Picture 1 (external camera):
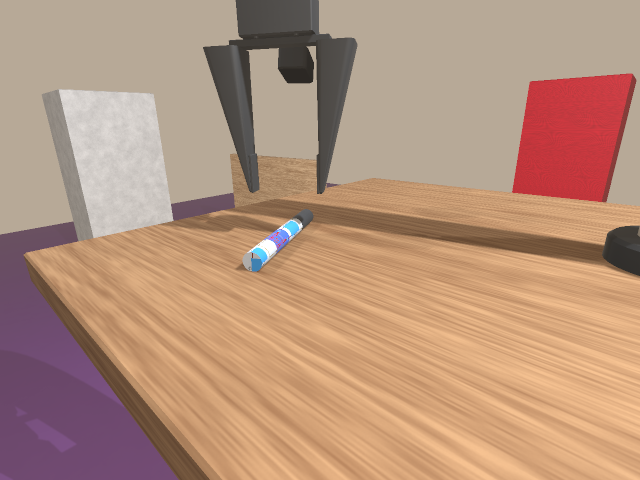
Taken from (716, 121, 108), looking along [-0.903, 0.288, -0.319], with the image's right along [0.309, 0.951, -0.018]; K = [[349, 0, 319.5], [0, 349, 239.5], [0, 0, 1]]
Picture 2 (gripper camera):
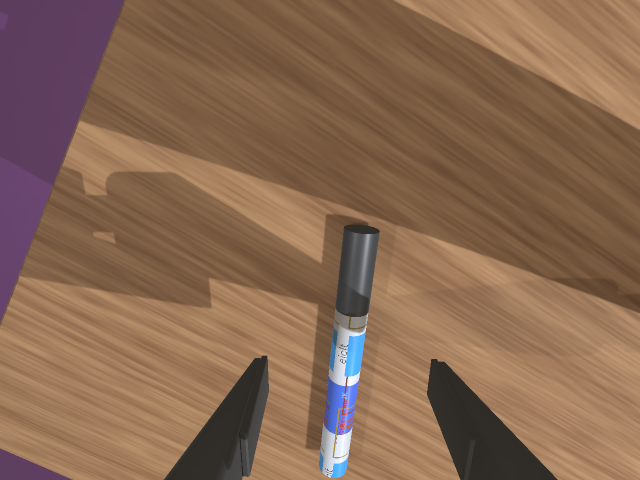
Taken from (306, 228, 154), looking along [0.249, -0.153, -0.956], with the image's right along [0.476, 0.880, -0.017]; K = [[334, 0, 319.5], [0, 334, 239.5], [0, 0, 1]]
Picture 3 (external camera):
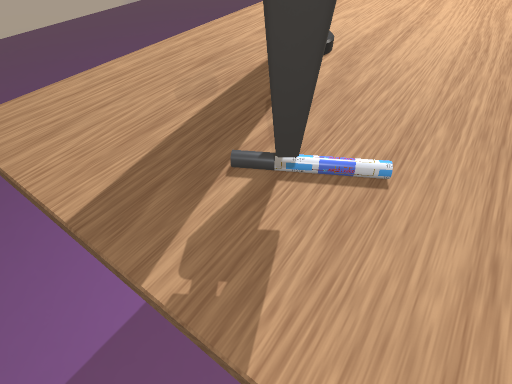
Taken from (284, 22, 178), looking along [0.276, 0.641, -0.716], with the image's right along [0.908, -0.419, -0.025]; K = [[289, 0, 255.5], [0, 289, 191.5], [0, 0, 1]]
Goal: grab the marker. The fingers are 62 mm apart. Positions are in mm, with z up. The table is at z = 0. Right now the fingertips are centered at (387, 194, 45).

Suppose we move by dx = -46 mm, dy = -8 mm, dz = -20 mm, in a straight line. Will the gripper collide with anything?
No
